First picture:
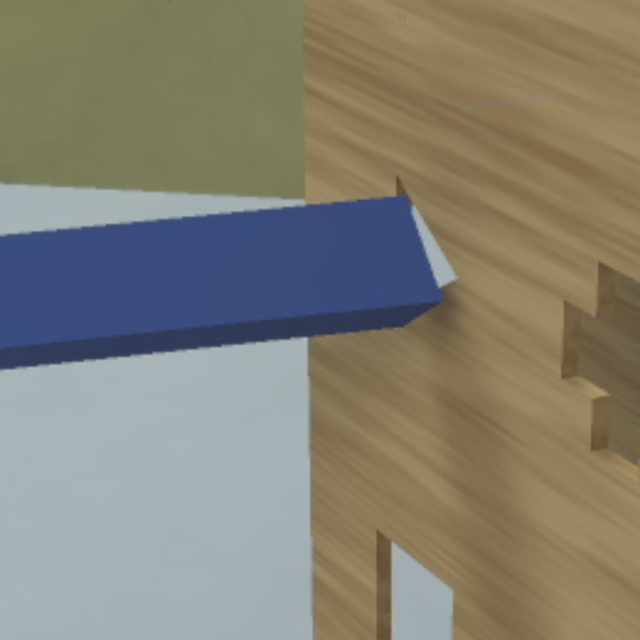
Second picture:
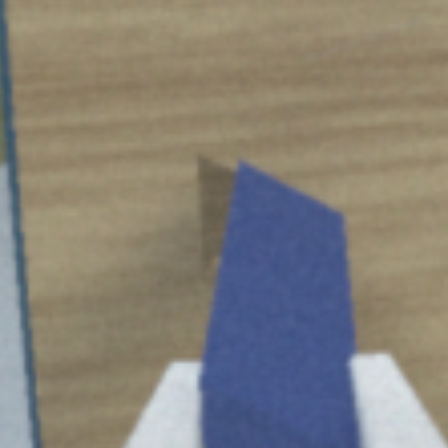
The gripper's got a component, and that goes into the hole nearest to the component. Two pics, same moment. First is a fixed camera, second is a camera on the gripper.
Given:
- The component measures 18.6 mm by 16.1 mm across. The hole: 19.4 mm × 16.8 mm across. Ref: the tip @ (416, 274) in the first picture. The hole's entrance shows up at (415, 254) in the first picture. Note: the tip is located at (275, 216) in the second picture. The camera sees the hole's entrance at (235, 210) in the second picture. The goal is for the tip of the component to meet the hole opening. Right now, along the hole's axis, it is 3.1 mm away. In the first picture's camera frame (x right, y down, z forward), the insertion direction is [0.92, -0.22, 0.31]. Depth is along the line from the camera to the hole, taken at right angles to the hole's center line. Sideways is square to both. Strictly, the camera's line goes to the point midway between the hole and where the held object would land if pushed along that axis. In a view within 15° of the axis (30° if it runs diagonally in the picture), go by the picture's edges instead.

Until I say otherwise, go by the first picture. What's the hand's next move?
Swing the component's back end 5° toward the bottom of the picture and 9° toward the viewer, pivoting on its tip. Move the component 3 mm toward the top of the picture and 5 mm away from the viewer. Then slide it straight in.
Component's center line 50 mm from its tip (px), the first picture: (47, 312)
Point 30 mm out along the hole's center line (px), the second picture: (265, 268)
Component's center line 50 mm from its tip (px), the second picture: (268, 320)
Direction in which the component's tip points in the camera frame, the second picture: [0.07, -0.23, 0.97]
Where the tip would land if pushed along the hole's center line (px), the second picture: (272, 210)
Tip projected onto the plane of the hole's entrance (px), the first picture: (437, 270)
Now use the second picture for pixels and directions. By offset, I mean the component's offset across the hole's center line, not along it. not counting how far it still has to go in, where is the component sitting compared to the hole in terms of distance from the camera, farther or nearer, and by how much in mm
farther, 3 mm
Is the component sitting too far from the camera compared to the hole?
Yes
